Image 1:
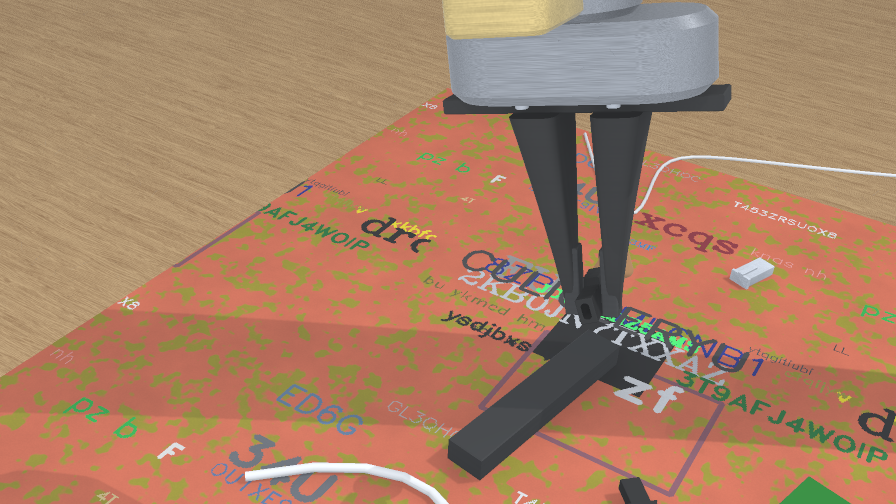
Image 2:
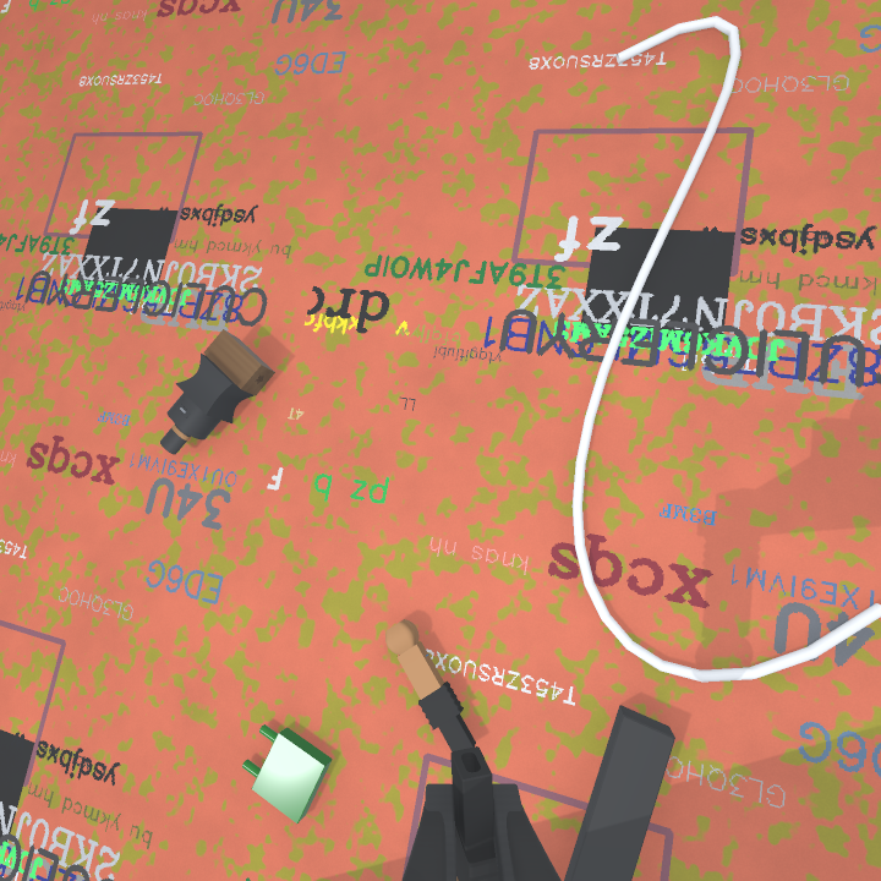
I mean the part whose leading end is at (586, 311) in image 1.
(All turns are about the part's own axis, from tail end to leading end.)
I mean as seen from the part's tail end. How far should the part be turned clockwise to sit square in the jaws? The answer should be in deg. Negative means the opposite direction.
-13.3

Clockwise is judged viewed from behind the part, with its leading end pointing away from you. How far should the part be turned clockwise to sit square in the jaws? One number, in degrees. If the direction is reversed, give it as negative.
-13.3
